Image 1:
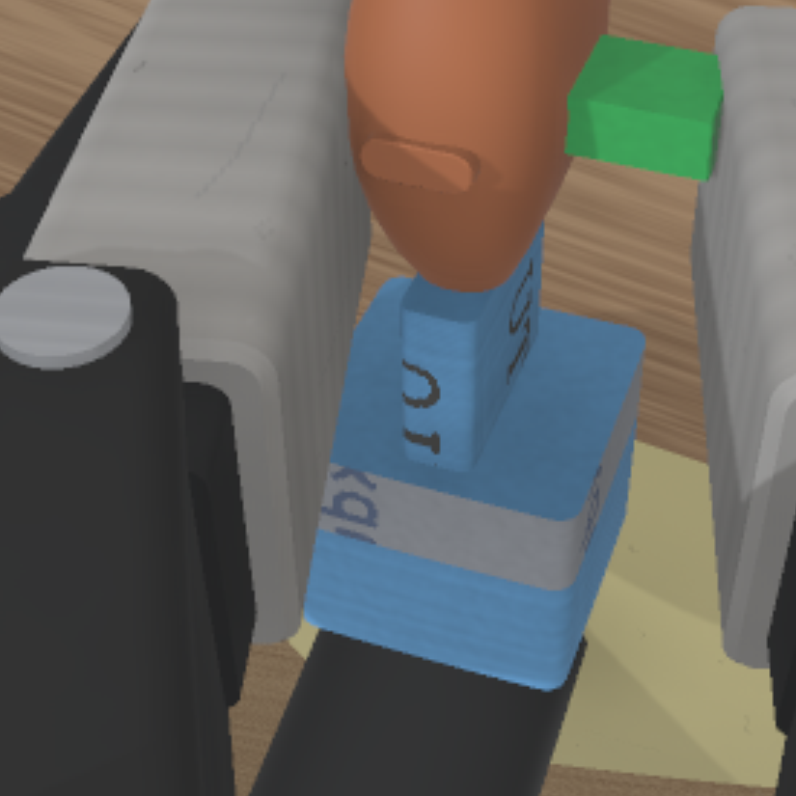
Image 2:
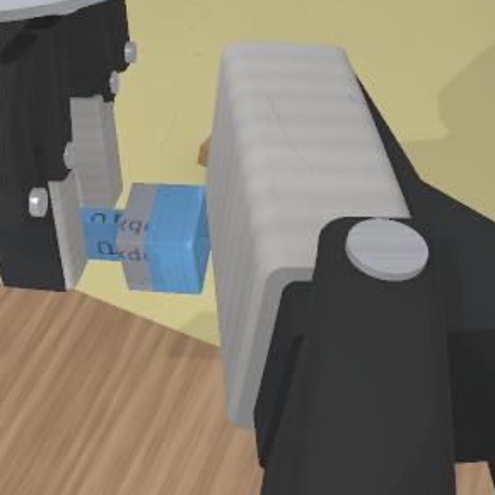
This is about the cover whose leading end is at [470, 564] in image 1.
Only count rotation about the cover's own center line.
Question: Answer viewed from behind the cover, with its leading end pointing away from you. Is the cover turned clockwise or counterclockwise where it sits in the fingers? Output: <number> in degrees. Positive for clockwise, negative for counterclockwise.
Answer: 15
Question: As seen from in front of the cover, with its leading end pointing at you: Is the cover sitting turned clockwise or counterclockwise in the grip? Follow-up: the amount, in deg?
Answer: 15 degrees counterclockwise
